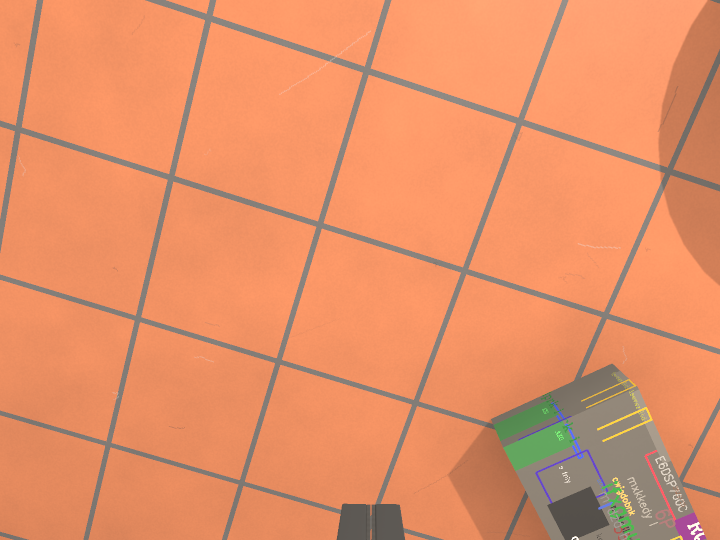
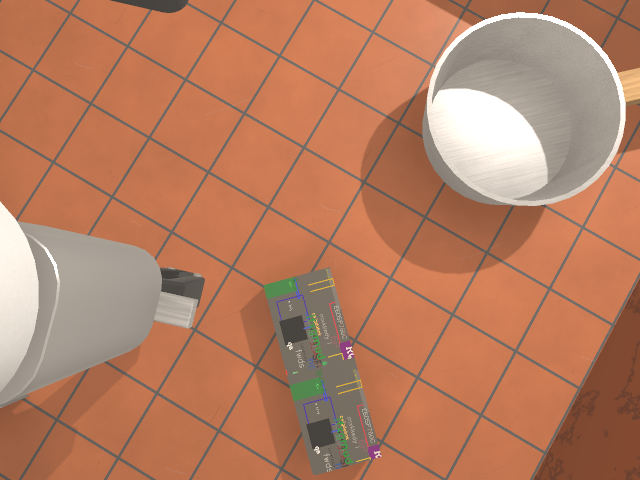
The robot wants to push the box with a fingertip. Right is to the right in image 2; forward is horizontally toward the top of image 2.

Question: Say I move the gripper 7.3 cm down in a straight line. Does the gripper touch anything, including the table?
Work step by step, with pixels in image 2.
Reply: Path of the gripper's tip: (185, 281) to (212, 279)
Height above the table: 5.3 cm to -2.0 cm
After 5.4 cm, a finger hits the table at (207, 271).
Answer: Yes.
